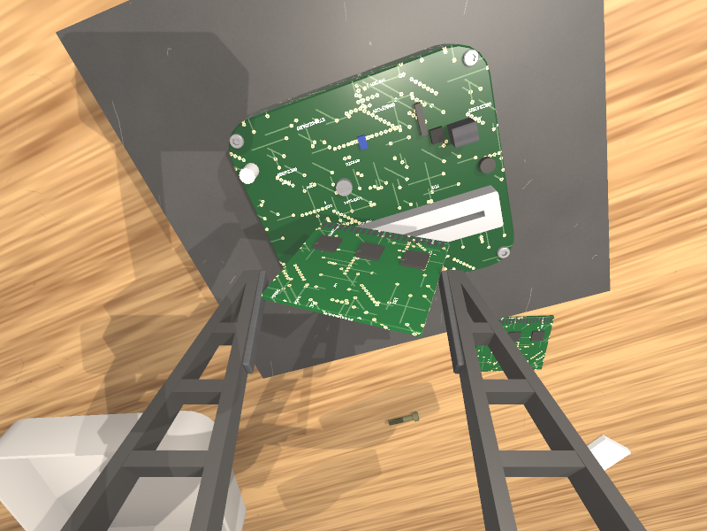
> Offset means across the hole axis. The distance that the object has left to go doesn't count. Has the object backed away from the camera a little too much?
No

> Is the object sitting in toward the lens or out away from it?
in

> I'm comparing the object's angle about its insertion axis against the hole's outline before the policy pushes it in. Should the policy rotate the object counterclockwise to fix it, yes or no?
Yes.

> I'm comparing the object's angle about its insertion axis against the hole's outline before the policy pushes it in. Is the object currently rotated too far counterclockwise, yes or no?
No.

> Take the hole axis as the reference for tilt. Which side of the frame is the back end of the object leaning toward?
Left

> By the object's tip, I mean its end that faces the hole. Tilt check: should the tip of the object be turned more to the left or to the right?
left

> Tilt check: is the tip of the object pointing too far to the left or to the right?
right

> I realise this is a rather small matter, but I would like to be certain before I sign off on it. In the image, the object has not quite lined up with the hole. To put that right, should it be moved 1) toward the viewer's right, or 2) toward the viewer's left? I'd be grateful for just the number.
1

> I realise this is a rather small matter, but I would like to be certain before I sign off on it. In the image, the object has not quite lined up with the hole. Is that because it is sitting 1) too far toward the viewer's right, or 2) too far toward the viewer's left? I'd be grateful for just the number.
2

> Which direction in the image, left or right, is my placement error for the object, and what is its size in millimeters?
Left, 14.3 mm
